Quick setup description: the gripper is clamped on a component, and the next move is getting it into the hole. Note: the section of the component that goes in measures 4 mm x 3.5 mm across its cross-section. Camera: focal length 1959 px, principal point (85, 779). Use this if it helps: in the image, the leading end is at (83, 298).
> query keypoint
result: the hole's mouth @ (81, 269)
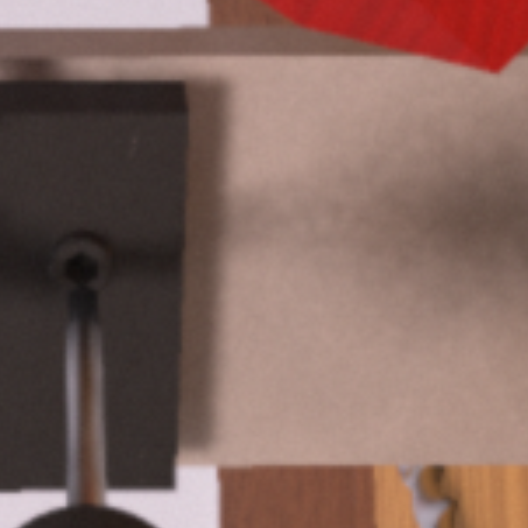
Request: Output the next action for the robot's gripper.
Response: It's lined up and straight, so guide it straight in.
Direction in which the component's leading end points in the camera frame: [-0.01, -0.62, 0.79]
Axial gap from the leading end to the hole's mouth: 8.3 mm
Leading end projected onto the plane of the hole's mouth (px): (82, 269)
